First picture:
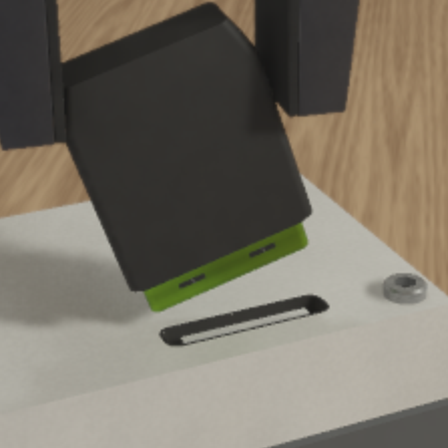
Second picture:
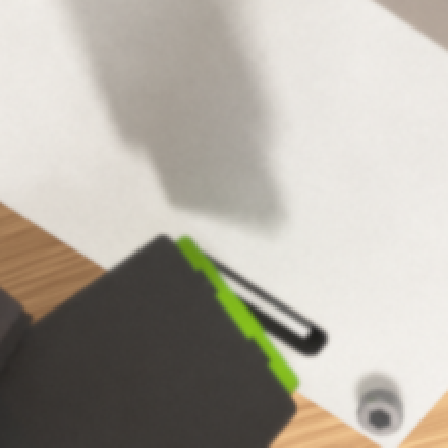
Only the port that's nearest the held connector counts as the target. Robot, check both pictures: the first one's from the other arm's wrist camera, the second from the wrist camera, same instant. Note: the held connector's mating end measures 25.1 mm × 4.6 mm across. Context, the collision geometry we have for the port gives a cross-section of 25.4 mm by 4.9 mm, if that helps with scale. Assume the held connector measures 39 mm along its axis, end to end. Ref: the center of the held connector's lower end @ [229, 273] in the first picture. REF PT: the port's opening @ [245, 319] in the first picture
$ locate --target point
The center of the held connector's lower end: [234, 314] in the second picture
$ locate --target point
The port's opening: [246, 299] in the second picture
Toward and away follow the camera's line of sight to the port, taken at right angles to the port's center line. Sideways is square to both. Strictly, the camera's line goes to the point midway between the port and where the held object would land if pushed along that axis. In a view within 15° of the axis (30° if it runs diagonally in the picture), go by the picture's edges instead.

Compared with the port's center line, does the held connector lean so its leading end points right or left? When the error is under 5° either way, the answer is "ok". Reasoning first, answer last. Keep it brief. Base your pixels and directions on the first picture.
Leading end at [229, 273]
30 mm back along its center line: [162, 101]
If it were straight, that would be at [226, 80]
The difference has a component of 63.8 px left
At about 7.32 px/mm, that's 63.8 / 7.32 = 8.7 mm
Its tail end leans asin(8.7 / 30) = 17° that way, so its leading end points right
Answer: Right
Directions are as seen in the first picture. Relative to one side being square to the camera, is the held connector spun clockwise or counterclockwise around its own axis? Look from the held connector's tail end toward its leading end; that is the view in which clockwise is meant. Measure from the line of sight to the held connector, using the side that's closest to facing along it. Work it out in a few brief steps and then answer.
Across its leading end, its midline runs from [150, 307] to [306, 238]
Square to the camera, that would run from [148, 304] to [308, 241]
So it's rolled about 4° counterclockwise
Answer: Counterclockwise
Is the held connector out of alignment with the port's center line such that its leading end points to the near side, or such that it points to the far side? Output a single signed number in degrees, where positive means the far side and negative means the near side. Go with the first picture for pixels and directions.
8
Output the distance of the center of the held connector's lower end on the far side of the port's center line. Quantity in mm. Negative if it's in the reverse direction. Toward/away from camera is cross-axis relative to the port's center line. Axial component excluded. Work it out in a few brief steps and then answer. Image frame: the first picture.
The first picture: leading end at [229, 273], port at [245, 319]
The second picture: leading end at [234, 314], port at [246, 299]
Let g be the gap along the axis, d the offset away from the first picture's camera, and s the offset to the right in the first picture
s ≈ -2.4 mm
In the first picture it looks 6.8 mm out along the axis: 0.86 g + 0.51 d = 6.8
In the second picture it looks 2.3 mm out along the axis: 0.65 g - 0.6 d + 0.47 s = 2.3
Solving: g = 6.9 mm, d = 1.7 mm
Answer: 1.7
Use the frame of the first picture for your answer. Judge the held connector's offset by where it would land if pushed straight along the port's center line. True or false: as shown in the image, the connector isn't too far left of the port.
False
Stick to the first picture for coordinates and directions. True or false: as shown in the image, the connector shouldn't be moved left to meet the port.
True
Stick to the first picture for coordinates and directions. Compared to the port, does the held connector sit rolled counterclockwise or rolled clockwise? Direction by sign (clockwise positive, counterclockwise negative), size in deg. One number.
8
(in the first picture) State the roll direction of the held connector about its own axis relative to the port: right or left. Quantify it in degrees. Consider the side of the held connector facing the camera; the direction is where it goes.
8° left
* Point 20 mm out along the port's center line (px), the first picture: [244, 196]
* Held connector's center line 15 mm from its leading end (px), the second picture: [170, 373]
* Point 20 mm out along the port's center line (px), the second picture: [204, 407]
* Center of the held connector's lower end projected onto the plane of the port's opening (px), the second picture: [247, 281]
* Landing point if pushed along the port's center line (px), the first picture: [229, 313]
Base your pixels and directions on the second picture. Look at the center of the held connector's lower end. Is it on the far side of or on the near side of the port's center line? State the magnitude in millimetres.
2.9 mm to the near side
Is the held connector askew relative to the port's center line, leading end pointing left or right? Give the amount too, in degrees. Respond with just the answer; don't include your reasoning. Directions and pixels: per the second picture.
18° right
